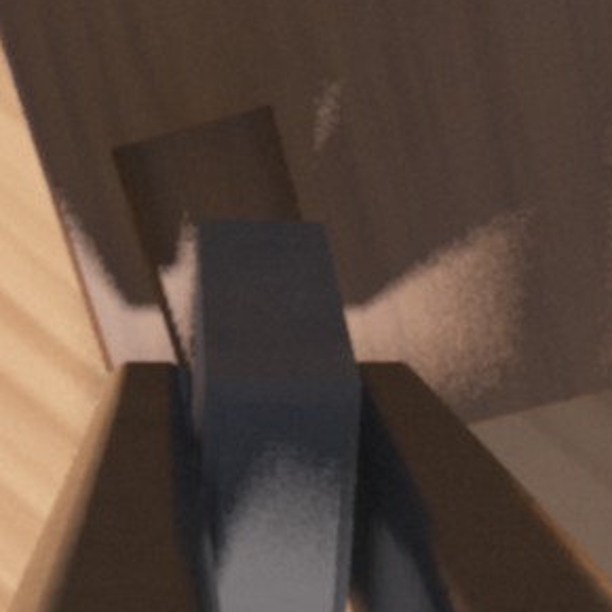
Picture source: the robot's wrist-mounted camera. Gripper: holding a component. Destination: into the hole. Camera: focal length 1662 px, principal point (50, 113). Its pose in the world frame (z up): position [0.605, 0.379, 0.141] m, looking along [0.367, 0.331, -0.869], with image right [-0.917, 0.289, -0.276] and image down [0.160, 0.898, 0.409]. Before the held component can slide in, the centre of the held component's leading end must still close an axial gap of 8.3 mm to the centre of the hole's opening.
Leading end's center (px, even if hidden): (254, 351)
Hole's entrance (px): (232, 271)
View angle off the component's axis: 26°
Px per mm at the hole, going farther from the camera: 11.7
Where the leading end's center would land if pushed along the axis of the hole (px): (241, 299)
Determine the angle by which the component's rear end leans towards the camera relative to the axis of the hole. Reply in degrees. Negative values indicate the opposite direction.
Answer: 3
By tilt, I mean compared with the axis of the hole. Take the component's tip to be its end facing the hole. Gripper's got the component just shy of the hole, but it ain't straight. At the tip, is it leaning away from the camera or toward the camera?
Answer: Away
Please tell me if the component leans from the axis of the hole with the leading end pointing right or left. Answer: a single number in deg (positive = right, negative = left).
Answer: 3
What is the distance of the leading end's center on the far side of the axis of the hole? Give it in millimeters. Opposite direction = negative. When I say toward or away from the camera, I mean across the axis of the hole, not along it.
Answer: 2.6
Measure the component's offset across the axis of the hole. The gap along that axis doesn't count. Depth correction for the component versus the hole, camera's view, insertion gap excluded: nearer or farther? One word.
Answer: nearer
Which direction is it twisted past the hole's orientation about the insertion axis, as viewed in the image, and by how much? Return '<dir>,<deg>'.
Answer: clockwise,17
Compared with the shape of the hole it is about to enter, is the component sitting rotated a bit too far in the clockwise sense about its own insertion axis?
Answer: Yes
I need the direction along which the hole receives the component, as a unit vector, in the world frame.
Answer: [0.29, 0.00, -0.96]
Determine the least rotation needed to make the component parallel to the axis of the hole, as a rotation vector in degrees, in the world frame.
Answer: [-3, -3, -1]
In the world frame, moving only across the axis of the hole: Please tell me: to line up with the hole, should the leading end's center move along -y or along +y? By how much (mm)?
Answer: 2.6 mm -y
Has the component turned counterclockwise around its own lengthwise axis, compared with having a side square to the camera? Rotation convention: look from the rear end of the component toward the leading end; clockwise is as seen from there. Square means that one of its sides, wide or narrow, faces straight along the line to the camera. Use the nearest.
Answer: No
